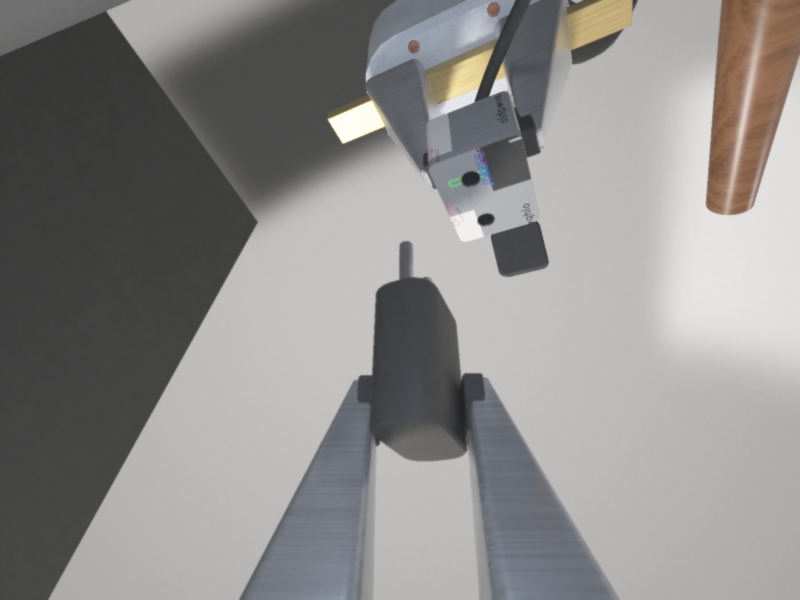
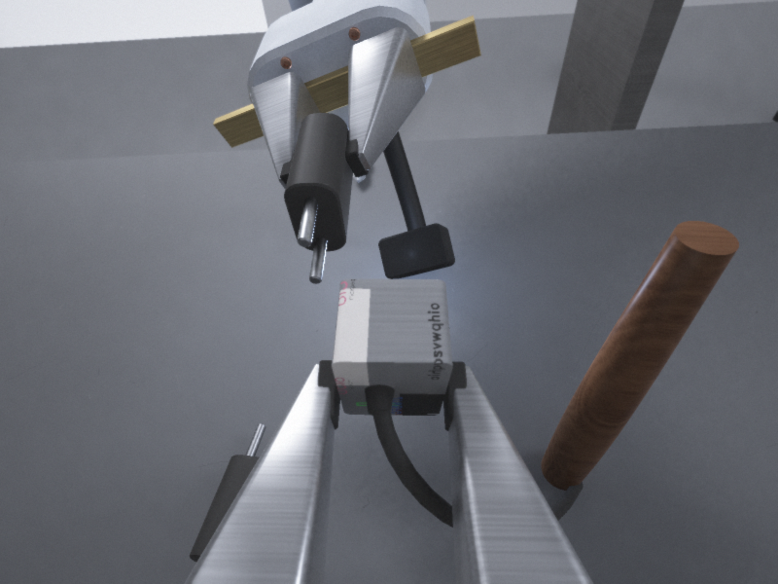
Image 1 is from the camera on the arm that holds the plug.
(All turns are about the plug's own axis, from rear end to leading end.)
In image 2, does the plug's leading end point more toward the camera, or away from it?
Toward
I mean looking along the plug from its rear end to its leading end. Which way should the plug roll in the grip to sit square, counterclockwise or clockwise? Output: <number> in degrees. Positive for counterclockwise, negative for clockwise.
-19.2
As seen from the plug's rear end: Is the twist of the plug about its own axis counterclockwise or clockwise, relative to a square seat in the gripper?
Counterclockwise
